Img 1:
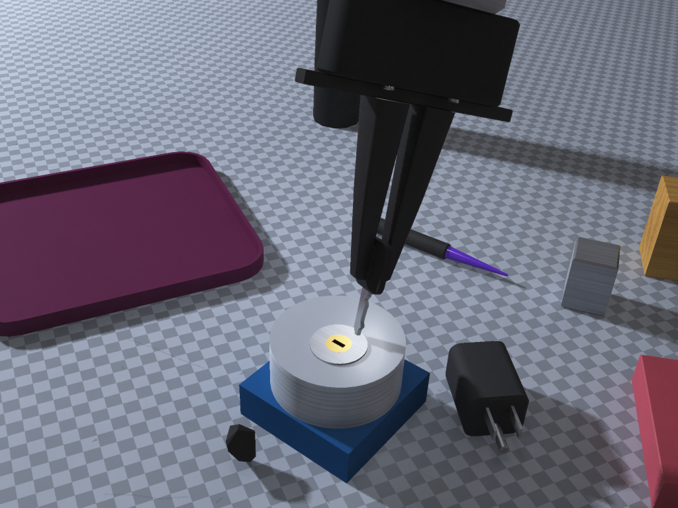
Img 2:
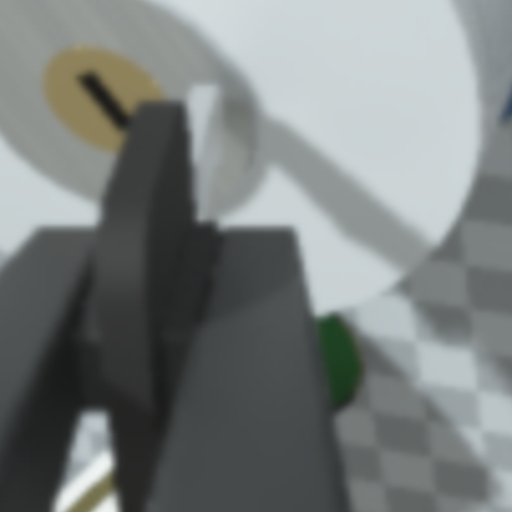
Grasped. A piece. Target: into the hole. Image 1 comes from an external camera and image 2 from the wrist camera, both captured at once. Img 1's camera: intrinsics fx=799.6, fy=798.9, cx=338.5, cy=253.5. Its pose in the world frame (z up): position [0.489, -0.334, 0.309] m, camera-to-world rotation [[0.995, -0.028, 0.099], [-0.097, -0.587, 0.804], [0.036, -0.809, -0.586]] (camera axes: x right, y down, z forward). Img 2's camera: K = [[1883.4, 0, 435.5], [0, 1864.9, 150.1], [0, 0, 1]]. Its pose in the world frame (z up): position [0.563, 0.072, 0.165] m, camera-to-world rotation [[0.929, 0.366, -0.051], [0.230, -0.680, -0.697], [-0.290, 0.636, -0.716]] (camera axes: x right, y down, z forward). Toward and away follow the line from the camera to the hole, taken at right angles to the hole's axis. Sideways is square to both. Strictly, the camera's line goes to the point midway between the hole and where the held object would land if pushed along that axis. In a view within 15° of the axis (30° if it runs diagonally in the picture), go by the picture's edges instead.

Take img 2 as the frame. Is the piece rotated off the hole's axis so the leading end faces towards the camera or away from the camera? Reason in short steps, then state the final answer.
If it were straight, the piece would be seen about 46° from end-on
It's seen about 24° from end-on
Its back end leans 46 - 24 = 22° towards the camera, so its leading end points away from the camera
Final answer: Away
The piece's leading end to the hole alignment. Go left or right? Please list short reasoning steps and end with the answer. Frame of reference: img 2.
Leading end at (211, 106), hole at (107, 101)
Gap along the axis ≈ 0.7 mm
Pushed straight in, it lands at (214, 101)
Its miss has a component of 89.9 px right
Scale that way ≈ 11.35 px/mm
Offset = 89.9 / 11.35 = 7.9 mm
Final answer: Left
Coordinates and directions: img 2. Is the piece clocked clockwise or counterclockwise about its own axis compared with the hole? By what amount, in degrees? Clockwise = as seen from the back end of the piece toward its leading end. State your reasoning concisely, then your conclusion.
Across its leading end, its midline runs from (199, 106) to (223, 106)
Matched to the hole, that would run from (201, 111) to (221, 100)
So it's rolled about 30° clockwise
Final answer: 30 degrees clockwise
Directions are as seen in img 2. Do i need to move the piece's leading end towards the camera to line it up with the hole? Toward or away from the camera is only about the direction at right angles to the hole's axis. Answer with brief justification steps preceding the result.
Img 2: leading end at (211, 106), hole at (107, 101)
Img 1: leading end at (357, 334), hole at (338, 343)
Let g be the gap along the axis, d the offset away from img 2's camera, and s the offset to the right in img 2
s ≈ 7.9 mm
In img 2 it looks -4.6 mm out along the axis: 0.74 g + 0.67 d - 0.02 s = -4.6
In img 1 it looks 4.8 mm out along the axis: 0.74 g - 0.67 d - 0.09 s = 4.8
Solving: g = 0.7 mm, d = -7.4 mm
Final answer: No
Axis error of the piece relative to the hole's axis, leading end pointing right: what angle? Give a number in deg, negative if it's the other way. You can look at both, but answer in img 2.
-6
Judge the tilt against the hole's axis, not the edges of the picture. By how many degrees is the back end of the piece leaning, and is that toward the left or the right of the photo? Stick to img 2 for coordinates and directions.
6°, toward the right.
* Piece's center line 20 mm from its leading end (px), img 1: (365, 295)
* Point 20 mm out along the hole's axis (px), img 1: (340, 311)
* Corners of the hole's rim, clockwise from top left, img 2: (74, 76), (93, 69), (139, 126), (120, 132)
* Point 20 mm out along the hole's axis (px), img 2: (6, 250)
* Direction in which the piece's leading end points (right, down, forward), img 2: [0.00, -0.42, 0.91]
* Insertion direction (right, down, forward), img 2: [0.29, -0.64, 0.72]
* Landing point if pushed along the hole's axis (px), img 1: (357, 335)
